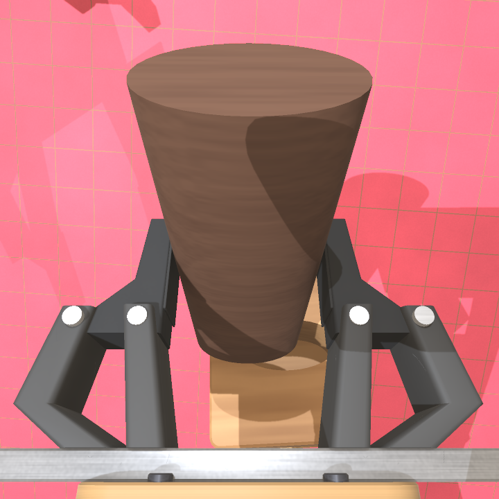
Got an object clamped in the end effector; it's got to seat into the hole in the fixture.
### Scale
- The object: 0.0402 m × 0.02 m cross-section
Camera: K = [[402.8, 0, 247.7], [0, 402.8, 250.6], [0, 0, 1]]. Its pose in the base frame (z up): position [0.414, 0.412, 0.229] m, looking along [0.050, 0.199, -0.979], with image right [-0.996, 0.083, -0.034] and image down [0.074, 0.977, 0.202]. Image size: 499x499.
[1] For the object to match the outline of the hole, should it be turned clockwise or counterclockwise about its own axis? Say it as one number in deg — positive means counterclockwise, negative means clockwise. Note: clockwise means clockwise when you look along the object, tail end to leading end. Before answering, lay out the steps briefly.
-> Across its leading end, its midline runs from (198, 338) to (296, 339)
Matched to the hole, that would run from (198, 340) to (296, 337)
So it's rolled about 2° clockwise
So: 2

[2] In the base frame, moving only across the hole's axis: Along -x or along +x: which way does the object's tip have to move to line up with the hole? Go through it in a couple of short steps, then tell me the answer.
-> Move right ≈ 16.6 mm, along [-1.00, 0.03, 0.03]
Move down in the image ≈ 0.2 mm, along [0.04, 0.78, 0.62]
x: 16.6 × -1.0 + 0.2 × 0.04 = -16.6 mm
So: -x

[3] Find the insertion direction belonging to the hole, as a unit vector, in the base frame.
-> [0.00, 0.62, -0.78]

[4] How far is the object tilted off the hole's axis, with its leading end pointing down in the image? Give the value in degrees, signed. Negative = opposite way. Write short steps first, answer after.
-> Leading end at (247, 339)
50 mm back along its center line: (247, 277)
If it were straight, that would be at (233, 295)
The difference has a component of 18.9 px up in the image
At about 3.15 px/mm, that's 18.9 / 3.15 = 6.0 mm
Its tail end leans asin(6.0 / 50) = 7° that way, so its leading end points down in the image
So: 7

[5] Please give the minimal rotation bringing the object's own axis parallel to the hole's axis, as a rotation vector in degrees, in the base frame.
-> [-7, 4, 3]
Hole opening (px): (288, 344)
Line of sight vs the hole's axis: 14 degrees
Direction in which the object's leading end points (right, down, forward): [0.00, 0.55, 0.83]
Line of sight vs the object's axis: 21 degrees

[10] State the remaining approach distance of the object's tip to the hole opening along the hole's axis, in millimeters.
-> Hard to tell when looking along the axis: about 0 to 18 mm. A side view would help.
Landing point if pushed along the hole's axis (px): (249, 344)
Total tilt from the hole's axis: 8 degrees
